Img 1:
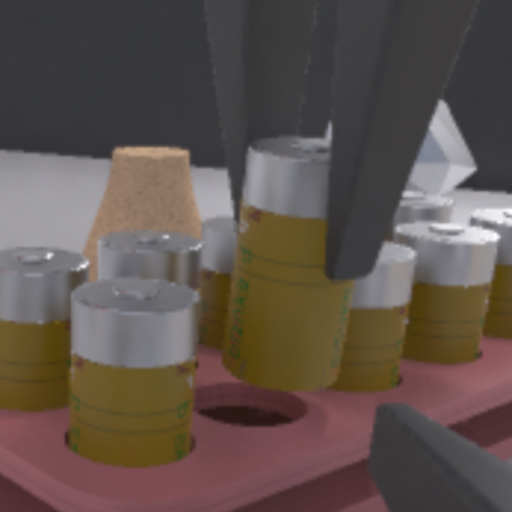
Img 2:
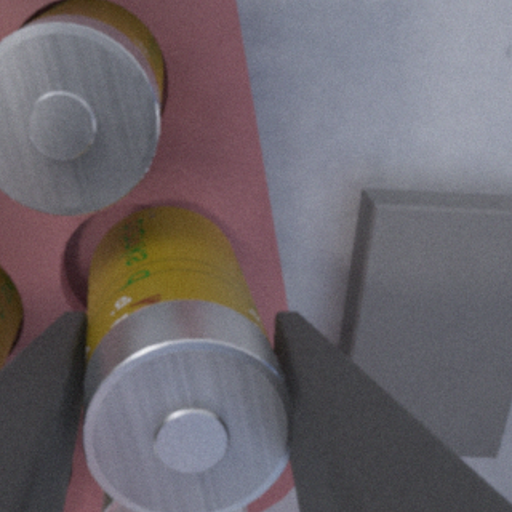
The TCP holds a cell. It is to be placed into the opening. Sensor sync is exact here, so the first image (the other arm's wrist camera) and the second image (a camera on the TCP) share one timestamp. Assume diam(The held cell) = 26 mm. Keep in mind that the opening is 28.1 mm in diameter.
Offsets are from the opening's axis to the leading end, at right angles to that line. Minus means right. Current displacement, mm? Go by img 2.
-5 mm

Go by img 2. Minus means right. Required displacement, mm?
5 mm

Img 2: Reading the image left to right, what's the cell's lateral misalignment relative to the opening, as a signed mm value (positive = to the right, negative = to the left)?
+5 mm

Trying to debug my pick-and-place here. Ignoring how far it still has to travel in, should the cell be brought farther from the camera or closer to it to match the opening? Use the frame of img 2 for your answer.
Farther

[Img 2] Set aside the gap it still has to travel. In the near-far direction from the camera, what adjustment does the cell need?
Move it farther from the camera.

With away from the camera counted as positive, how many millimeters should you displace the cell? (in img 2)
4 mm

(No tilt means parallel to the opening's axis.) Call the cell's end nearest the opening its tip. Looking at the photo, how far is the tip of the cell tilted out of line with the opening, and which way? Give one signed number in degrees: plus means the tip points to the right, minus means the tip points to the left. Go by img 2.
-4°
